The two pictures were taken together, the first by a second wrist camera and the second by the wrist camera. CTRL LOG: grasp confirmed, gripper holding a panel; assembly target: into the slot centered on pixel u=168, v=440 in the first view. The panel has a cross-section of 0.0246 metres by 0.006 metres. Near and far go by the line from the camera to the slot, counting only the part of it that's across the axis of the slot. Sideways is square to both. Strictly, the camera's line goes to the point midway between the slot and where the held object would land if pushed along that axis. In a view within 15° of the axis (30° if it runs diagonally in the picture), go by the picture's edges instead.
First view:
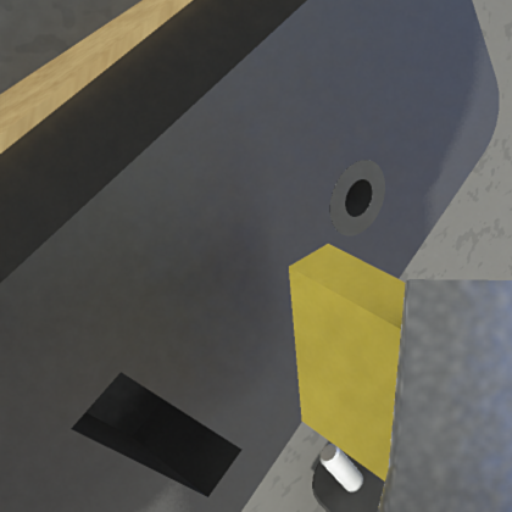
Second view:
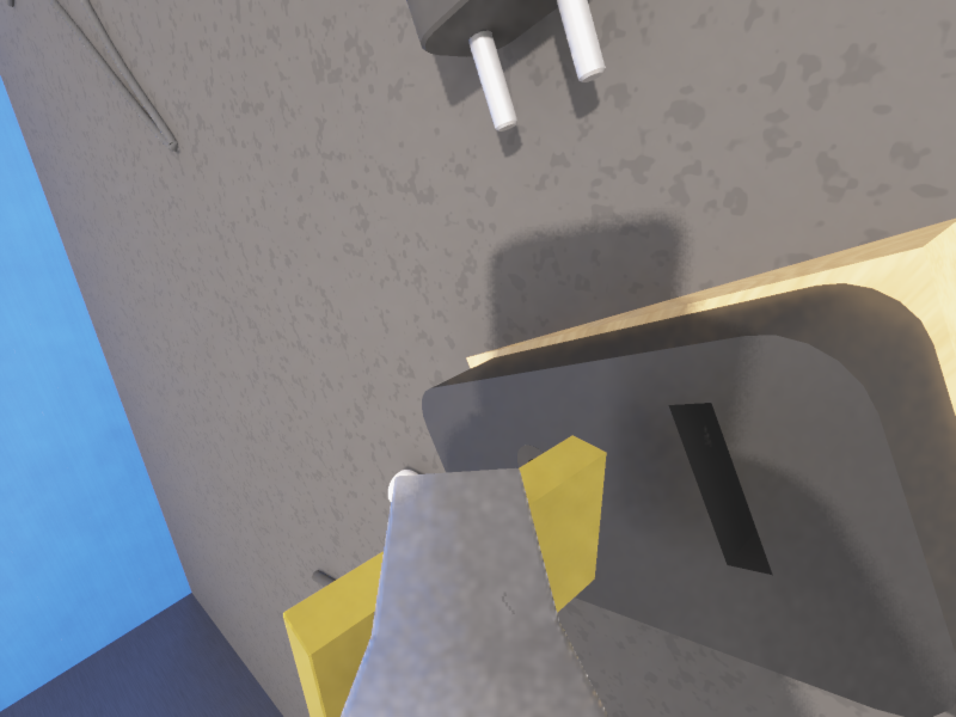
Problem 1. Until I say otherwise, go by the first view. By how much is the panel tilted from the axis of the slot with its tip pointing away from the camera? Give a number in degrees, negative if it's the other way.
-3
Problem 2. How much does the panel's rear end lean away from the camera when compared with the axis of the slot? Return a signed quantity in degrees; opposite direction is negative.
3
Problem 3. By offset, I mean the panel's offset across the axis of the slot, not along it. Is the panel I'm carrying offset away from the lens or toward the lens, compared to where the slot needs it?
It's offset away from the lens.
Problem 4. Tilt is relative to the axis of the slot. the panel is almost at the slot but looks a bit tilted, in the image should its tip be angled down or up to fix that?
its tip should be angled down.
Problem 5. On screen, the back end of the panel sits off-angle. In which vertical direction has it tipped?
Down
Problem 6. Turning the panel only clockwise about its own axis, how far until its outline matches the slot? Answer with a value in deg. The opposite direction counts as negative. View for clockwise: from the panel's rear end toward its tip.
-27
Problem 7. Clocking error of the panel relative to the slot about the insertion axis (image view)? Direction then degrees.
CW 27 deg
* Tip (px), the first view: (313,334)
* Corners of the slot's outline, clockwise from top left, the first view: (120,371), (242,449), (208,497), (70,428)
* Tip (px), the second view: (584,509)
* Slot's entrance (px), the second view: (719,488)
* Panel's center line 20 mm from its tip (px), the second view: (490,581)
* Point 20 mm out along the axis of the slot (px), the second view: (632,576)
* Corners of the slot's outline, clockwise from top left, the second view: (668,405), (711,402), (773,575), (727,565)
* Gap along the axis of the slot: 8.7 mm
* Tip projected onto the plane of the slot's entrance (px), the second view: (619,481)
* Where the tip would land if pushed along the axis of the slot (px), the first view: (267,311)
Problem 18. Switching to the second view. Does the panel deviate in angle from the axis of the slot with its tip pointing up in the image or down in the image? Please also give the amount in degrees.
1° down
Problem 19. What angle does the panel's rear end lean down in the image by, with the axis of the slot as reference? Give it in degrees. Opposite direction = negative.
-1
